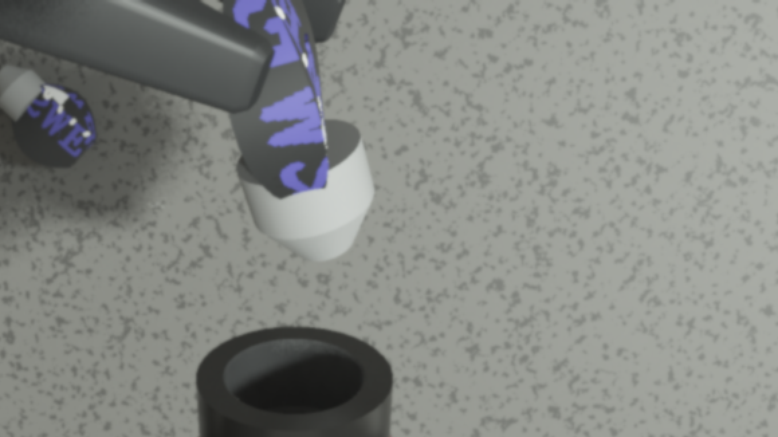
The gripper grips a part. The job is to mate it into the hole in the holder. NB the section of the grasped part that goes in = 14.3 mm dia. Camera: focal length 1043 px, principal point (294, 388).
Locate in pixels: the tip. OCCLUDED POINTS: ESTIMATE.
(325, 245)

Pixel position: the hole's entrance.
(294, 374)

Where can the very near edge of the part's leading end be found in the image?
(326, 260)

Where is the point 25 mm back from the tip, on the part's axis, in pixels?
(266, 45)

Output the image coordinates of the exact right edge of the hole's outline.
(363, 375)

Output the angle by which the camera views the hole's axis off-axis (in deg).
58°

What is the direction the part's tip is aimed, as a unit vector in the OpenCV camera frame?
[0.26, 0.75, 0.61]

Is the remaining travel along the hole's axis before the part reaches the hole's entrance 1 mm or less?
No

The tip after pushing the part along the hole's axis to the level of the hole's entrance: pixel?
(324, 324)

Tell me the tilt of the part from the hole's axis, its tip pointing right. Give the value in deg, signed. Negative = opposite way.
15

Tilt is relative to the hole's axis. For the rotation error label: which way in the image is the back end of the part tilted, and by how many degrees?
Left, 15°

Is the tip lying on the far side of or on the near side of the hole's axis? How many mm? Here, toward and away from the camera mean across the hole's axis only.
Far side, 12 mm

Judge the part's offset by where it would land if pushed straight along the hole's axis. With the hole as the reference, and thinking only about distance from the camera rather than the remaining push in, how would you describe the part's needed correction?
Closer to the camera

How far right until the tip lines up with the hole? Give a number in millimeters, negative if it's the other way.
-3

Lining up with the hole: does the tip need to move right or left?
Left

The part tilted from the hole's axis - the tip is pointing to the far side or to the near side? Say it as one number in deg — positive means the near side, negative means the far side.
-7
